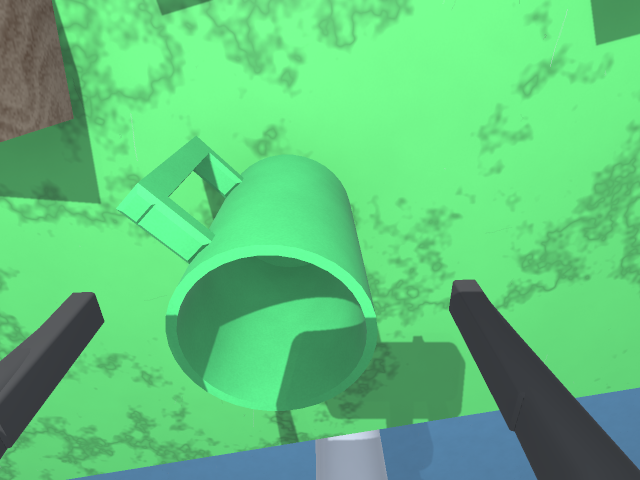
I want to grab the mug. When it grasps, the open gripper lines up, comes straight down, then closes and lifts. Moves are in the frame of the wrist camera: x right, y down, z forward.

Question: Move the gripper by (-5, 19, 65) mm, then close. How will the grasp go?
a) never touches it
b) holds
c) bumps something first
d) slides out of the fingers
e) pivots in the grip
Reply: b
